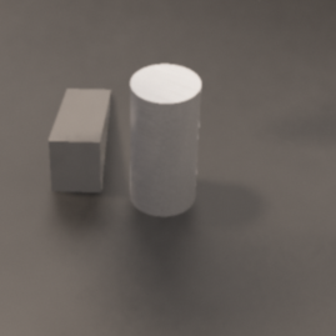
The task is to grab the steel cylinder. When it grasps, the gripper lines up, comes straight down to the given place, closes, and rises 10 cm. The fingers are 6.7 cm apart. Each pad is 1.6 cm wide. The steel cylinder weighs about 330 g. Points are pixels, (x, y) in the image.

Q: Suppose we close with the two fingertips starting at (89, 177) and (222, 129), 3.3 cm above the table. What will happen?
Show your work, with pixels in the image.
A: Way in: clear.
The fingers overlap it by 2.7 cm from their tips.
Width at the pads: 2.9 cm
Once gripped, the pads press on it head-on.
Weight: about 330 g
Center of mass: (164, 141), 0.9 cm horizontally from the middle of where it's gripped
The pads can hold that.
Answer: It's held firmly, and lifts cleanly.
